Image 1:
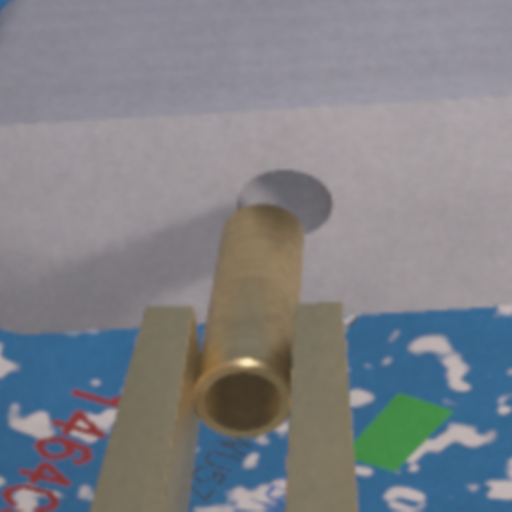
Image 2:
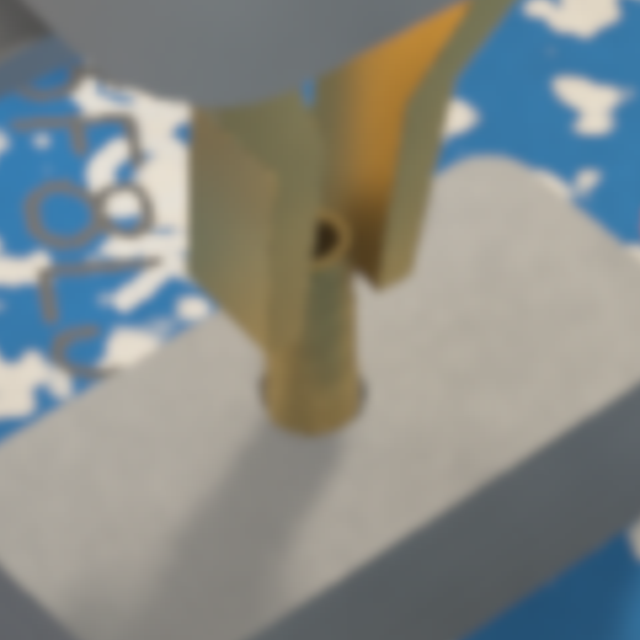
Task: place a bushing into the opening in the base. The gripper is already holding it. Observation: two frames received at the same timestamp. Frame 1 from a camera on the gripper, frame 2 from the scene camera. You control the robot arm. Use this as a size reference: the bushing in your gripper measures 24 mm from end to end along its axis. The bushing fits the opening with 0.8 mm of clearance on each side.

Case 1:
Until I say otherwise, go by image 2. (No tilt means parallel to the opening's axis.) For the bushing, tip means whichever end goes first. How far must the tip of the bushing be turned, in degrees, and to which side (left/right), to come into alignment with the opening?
6 degrees, left

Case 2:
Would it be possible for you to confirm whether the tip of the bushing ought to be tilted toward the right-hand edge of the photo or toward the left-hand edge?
It ought to be tilted toward the left-hand edge.

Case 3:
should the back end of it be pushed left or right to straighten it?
right

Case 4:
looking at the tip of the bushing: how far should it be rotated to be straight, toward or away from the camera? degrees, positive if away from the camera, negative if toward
+6°

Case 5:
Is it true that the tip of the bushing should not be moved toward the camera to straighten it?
Yes

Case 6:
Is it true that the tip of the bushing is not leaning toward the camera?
No

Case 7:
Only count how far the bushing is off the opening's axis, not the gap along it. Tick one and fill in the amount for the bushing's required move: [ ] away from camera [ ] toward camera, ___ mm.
Away from camera, 4.2 mm

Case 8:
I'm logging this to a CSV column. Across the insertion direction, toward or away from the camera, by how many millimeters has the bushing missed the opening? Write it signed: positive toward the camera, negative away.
4.2

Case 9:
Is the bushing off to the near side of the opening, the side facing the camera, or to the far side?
near
